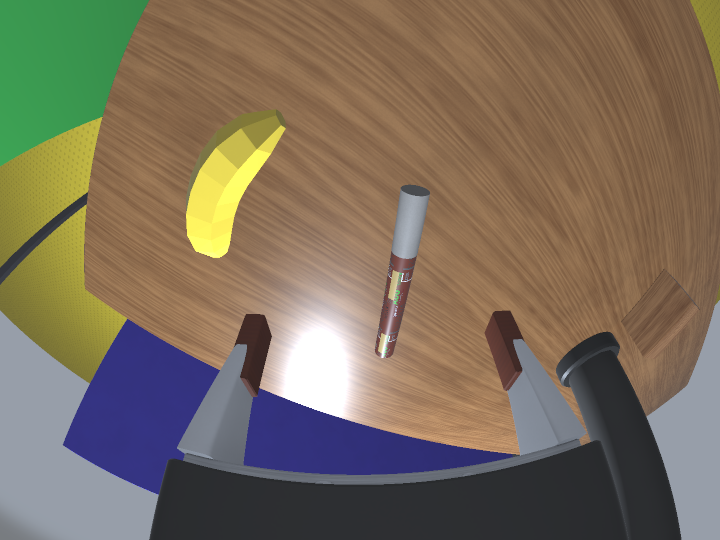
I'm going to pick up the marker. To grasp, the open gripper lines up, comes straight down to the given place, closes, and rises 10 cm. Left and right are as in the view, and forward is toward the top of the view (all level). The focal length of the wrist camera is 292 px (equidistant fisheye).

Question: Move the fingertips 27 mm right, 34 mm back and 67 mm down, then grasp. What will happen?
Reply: It's held firmly, and lifts cleanly.

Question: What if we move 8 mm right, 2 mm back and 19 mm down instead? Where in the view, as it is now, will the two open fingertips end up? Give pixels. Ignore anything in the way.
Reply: (293, 299) and (489, 296)

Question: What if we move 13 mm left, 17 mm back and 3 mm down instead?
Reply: (253, 342) and (452, 342)
